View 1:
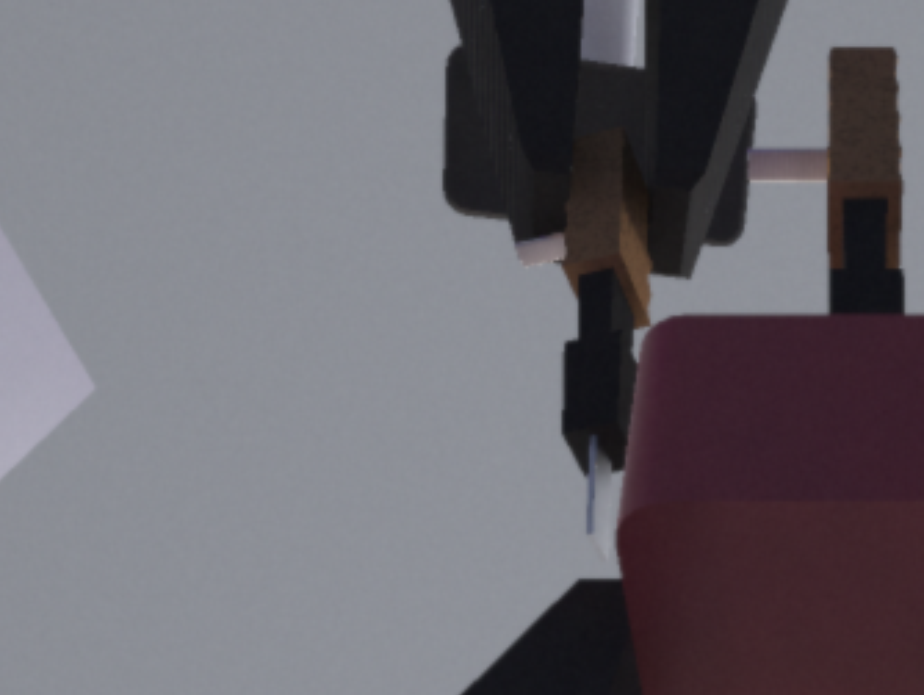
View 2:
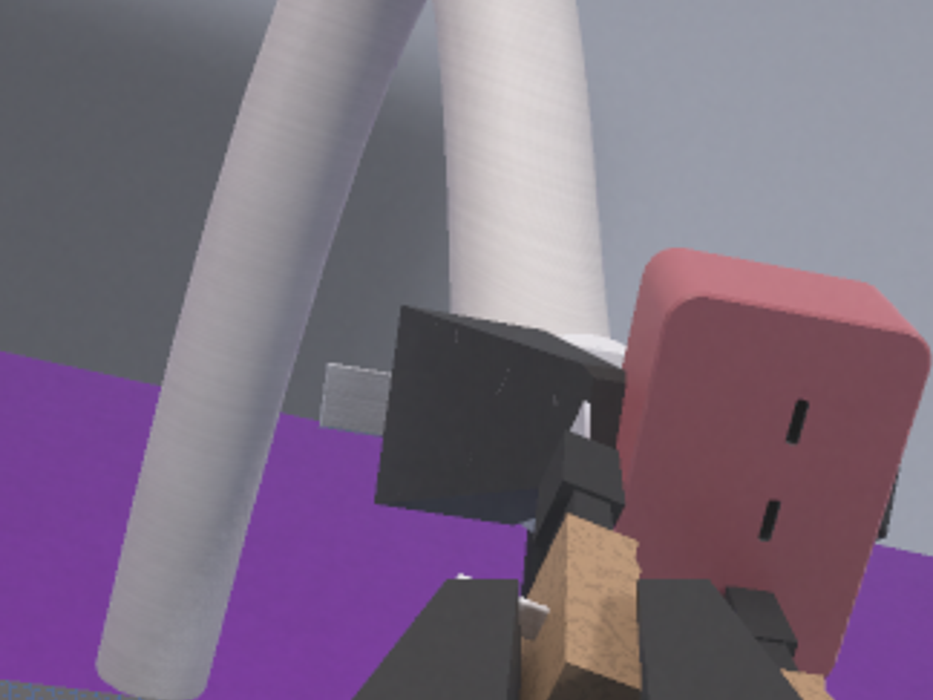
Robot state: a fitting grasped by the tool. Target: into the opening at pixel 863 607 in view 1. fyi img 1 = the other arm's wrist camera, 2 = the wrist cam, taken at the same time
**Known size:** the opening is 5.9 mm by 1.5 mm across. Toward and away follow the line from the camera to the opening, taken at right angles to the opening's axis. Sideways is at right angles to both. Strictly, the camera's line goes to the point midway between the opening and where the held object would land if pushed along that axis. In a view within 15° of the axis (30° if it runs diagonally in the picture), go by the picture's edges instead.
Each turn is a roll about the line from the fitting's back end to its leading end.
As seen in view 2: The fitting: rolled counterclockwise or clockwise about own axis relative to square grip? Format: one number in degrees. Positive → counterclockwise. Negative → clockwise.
-24
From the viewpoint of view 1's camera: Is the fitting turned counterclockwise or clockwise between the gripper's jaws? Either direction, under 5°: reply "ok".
counterclockwise
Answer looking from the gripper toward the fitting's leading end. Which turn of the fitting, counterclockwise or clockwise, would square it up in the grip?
counterclockwise
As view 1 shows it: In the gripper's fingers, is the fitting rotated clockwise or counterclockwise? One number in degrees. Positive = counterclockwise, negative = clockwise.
24
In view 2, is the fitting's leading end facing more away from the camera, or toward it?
away
